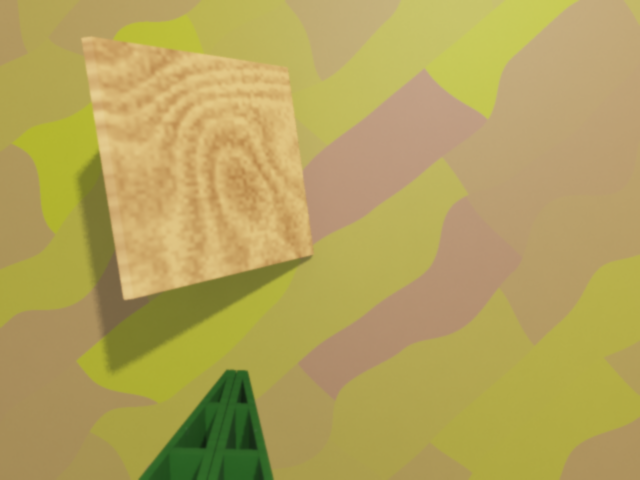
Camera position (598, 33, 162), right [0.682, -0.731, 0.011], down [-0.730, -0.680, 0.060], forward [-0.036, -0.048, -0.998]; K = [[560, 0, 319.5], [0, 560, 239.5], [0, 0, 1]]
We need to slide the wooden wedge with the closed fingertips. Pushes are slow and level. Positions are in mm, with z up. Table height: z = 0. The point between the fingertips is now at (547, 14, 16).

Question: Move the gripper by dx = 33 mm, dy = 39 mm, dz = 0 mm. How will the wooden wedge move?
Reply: It slides along with almost no turn.

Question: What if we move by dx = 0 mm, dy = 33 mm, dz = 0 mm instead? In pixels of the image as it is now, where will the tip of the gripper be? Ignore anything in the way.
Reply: (145, 313)

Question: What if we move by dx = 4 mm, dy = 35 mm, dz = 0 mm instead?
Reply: (150, 296)

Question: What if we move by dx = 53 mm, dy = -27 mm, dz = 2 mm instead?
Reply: (449, 320)
